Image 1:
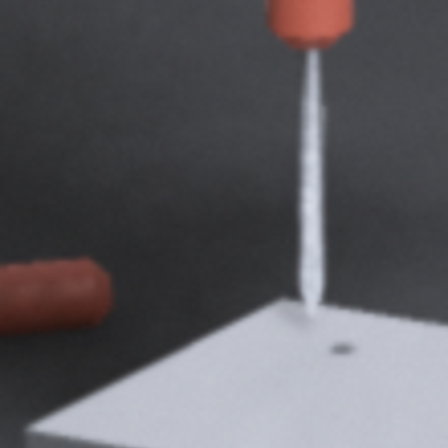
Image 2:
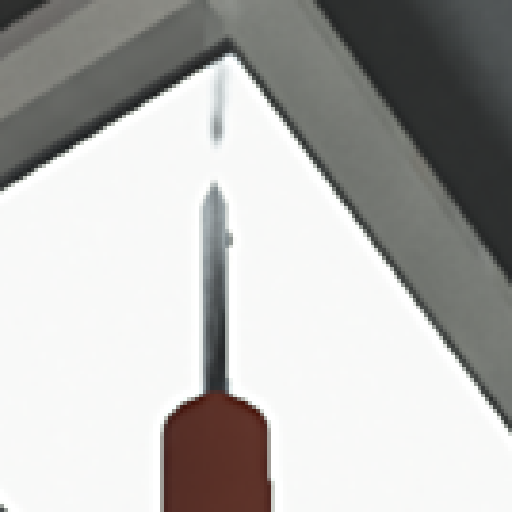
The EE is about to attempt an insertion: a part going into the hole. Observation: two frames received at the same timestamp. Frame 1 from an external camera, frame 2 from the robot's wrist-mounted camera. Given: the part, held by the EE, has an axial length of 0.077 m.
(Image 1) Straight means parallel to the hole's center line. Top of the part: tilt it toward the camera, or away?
Away
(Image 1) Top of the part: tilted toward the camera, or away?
Toward
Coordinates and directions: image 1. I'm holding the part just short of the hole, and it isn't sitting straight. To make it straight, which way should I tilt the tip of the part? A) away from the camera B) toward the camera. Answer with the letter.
B
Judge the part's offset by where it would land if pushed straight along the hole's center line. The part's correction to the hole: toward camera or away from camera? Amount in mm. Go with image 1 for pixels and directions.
Toward camera, 6 mm.
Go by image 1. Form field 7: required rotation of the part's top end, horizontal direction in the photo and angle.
Left, 1.8°
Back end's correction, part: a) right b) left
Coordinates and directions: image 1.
b
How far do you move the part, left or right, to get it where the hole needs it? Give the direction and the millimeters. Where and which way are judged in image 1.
3 mm right
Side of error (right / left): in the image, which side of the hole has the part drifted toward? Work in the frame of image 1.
Left
